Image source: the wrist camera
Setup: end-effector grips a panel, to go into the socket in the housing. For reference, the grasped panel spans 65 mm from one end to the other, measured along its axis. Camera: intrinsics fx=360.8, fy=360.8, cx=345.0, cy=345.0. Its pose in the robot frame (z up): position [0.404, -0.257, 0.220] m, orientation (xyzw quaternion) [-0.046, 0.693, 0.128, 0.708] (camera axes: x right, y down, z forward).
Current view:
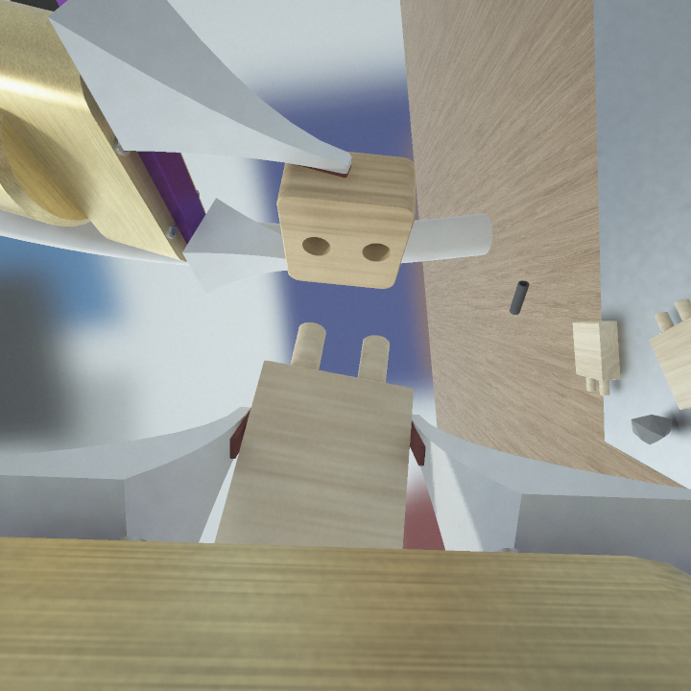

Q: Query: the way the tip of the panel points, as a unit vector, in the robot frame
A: [0.64, -0.73, -0.23]
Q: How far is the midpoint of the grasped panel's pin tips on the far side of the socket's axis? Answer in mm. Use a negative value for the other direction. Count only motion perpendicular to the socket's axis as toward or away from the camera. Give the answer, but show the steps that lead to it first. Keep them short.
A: Tip at (344, 334), socket at (346, 249)
Gap along the axis ≈ 26.7 mm
Pushed straight in, it lands at (352, 257)
Its miss has a component of 6.8 px further from the camera
Scale that way ≈ 2.08 px/mm
Offset = 6.8 / 2.08 = 3.3 mm
Answer: 3.3
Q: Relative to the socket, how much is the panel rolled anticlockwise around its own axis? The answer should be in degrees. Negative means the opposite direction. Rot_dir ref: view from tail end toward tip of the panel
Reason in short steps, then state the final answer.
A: Across its tip, its midline runs from (300, 325) to (389, 343)
Matched to the socket, that would run from (300, 327) to (389, 341)
So it's rolled about 5° clockwise
Answer: -5
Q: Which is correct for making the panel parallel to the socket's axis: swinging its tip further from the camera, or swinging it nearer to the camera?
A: nearer
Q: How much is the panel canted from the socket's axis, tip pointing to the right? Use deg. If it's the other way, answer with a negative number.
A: 4
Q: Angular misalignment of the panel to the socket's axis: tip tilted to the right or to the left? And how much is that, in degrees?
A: 4 degrees right
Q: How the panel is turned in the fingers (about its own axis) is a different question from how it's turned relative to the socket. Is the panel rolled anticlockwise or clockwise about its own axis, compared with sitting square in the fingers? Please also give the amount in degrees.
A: 5 degrees clockwise
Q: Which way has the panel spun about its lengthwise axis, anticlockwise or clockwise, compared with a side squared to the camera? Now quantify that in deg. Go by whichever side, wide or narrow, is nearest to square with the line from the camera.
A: 3 degrees clockwise
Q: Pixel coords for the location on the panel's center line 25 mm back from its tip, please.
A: (330, 421)
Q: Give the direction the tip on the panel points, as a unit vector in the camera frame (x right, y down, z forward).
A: [0.15, -0.89, 0.44]
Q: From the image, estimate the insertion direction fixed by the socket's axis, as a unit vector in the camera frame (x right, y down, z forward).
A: [0.08, -0.91, 0.40]
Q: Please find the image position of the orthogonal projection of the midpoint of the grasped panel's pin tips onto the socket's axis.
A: (338, 328)
